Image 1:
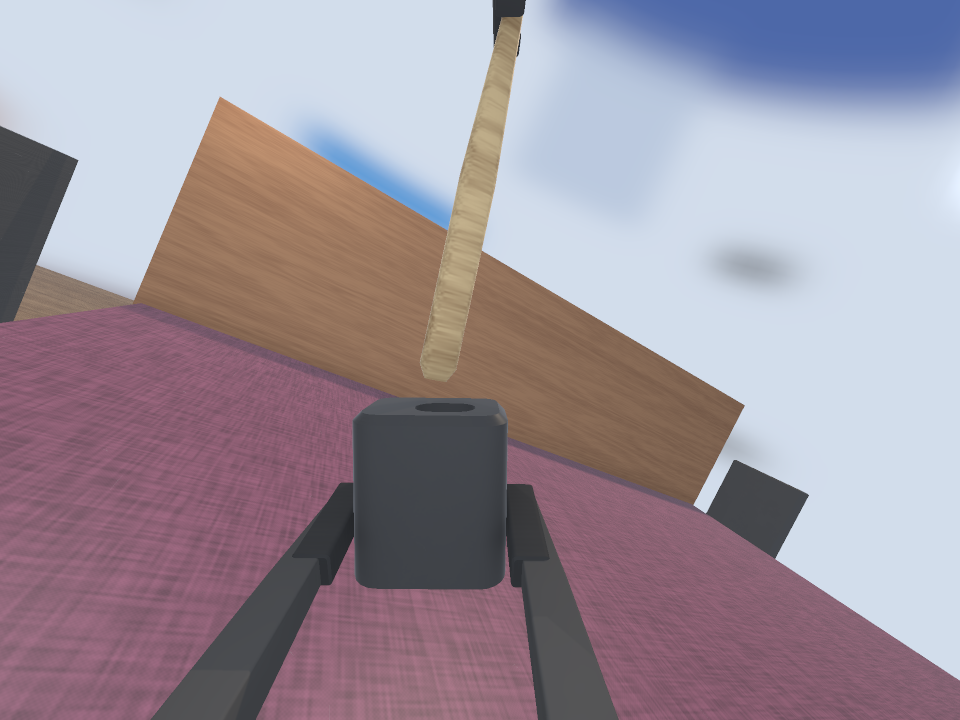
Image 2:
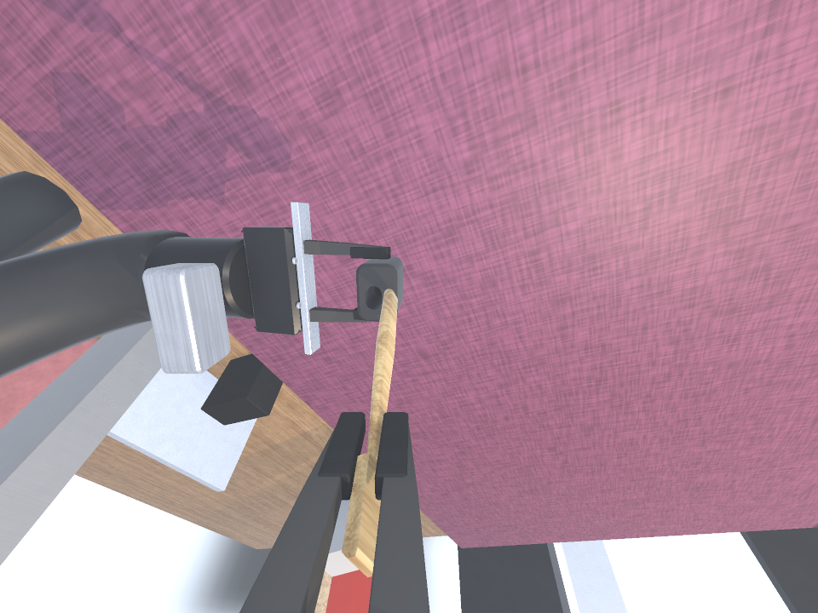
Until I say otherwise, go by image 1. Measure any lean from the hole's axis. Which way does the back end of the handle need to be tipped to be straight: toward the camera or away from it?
The back end needs to be tipped toward the camera.

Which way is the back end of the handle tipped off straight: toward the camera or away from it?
The back end is tipped away from the camera.

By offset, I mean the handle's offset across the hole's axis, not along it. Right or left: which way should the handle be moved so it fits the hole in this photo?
right

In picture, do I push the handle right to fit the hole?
Yes

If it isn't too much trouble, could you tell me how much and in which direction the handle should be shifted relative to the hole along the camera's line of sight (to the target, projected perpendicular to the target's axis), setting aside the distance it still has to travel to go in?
12.7 mm toward the camera

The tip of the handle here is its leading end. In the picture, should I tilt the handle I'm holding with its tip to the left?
No

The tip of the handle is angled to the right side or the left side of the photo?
It is angled to the left side.

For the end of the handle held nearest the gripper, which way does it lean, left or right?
right
